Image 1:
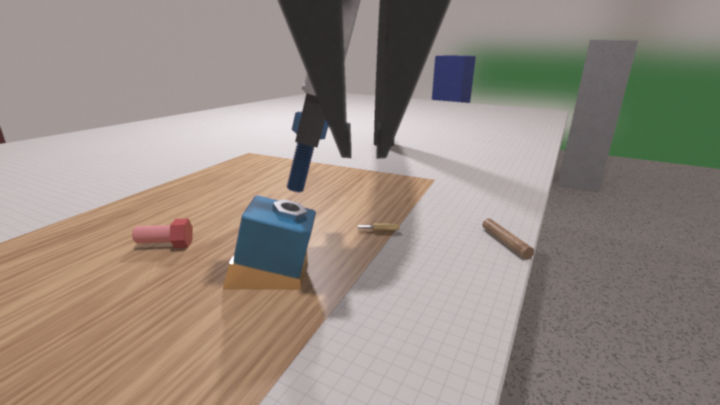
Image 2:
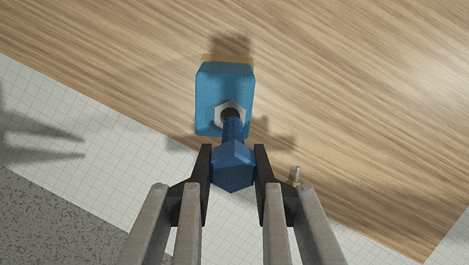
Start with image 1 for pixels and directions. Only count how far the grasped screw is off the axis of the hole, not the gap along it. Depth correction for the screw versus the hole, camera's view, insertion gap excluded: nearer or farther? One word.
nearer
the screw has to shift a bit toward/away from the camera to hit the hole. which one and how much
toward, 3 mm
